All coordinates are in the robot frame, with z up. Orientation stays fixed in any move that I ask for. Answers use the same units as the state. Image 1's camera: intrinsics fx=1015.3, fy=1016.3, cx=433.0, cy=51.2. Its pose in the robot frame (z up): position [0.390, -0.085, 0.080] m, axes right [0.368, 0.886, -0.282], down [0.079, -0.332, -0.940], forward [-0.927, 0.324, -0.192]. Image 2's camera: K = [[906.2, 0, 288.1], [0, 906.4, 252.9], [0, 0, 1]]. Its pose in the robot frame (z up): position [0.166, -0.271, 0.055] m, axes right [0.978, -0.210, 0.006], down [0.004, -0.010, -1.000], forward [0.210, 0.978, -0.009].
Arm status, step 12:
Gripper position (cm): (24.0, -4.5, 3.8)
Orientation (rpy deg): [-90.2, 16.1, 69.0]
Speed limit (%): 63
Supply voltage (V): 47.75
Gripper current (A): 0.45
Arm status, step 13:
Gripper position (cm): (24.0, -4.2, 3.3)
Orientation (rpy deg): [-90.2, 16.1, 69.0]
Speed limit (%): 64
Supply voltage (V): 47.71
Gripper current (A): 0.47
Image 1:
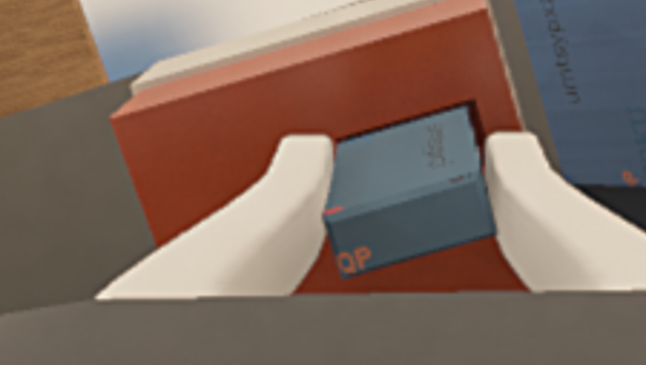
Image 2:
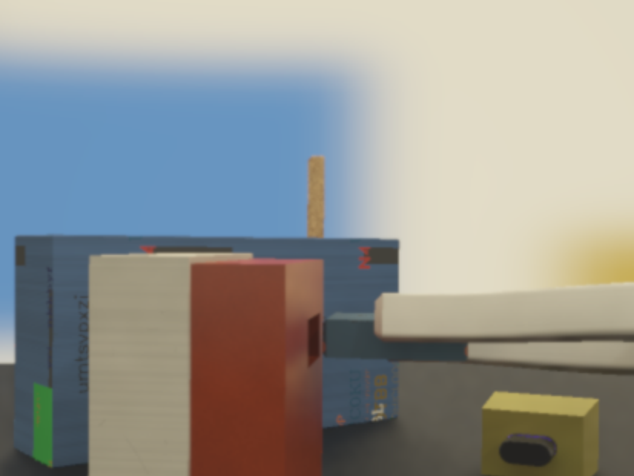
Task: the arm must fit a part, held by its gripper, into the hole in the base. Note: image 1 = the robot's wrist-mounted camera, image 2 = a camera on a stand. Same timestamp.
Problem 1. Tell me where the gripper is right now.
(24.0, -4.2, 3.3)
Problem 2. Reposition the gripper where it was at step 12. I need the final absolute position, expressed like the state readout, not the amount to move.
(24.0, -4.5, 3.8)
